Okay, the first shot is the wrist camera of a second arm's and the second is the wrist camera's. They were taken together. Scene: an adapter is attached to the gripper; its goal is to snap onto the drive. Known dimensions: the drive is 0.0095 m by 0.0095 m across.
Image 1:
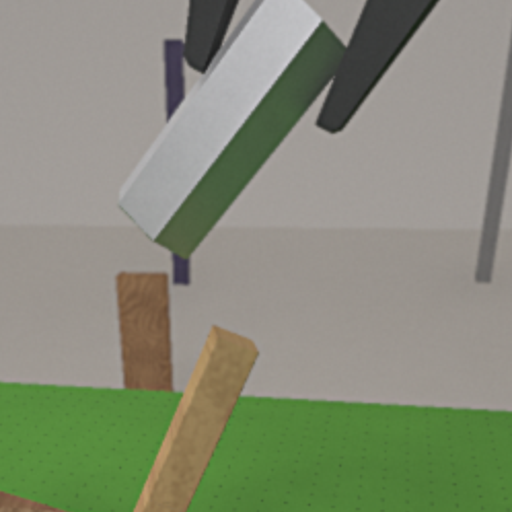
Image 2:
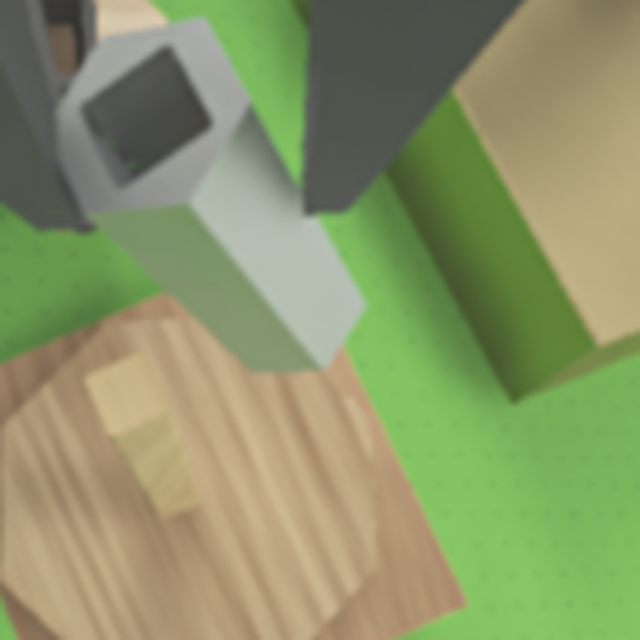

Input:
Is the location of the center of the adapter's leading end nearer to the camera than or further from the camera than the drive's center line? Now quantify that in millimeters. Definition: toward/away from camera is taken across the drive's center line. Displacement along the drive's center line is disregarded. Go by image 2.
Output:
2.8 mm further
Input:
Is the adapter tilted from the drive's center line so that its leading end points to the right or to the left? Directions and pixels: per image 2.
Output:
right
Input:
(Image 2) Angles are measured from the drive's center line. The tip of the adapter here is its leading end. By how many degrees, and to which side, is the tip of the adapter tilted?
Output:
18° to the right
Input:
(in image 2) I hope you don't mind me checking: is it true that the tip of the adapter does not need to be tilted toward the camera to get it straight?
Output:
Yes
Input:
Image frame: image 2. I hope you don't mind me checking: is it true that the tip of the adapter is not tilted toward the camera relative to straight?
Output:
No
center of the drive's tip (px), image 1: (235, 338)
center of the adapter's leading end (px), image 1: (152, 225)
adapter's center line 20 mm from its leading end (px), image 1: (219, 138)
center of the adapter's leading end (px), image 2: (292, 310)
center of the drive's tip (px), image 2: (127, 393)
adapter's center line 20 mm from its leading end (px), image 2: (240, 242)
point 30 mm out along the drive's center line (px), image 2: (90, 315)
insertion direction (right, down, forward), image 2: [0.02, 0.15, 0.99]
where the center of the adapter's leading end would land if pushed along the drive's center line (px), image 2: (288, 347)
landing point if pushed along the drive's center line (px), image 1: (128, 292)
